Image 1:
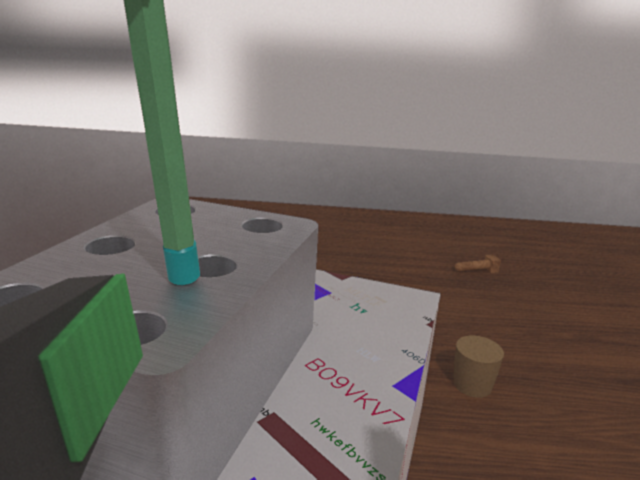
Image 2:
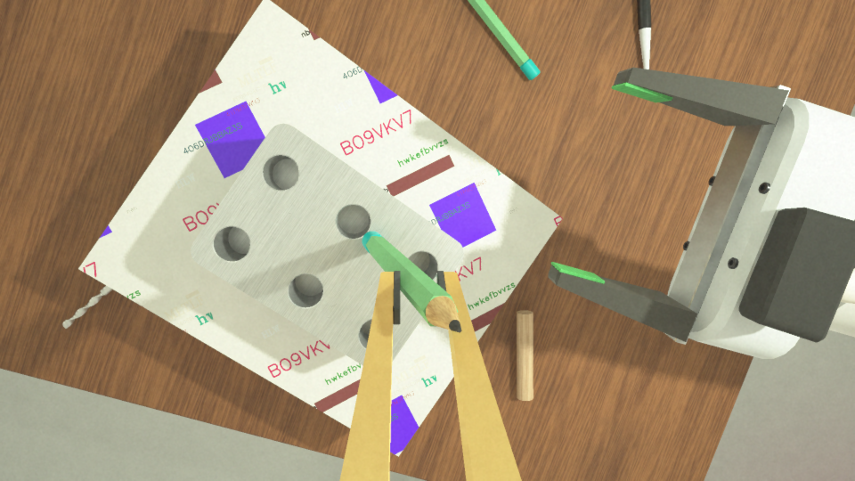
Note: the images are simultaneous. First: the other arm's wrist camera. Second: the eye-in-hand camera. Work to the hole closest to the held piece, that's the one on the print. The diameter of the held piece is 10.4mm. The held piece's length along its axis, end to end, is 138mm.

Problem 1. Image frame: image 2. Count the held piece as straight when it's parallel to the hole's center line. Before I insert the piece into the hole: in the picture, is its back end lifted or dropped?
Dropped
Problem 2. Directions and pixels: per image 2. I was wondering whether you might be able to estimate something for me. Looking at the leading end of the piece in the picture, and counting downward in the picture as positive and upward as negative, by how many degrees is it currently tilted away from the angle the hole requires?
-3.8°
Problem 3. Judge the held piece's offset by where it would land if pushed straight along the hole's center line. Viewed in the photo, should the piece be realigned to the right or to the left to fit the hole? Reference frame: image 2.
Left
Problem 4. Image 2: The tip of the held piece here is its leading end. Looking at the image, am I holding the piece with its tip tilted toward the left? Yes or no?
Yes
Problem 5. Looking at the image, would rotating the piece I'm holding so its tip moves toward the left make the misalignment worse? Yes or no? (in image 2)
Yes
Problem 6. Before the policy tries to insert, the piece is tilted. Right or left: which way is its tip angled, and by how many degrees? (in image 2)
Left, 7.0 degrees
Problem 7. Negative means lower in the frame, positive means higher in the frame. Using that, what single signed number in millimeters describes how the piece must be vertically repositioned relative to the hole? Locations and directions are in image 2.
+10 mm
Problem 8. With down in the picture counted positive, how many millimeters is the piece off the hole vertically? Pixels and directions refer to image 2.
10 mm
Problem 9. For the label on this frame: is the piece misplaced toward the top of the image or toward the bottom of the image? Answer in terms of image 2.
Bottom
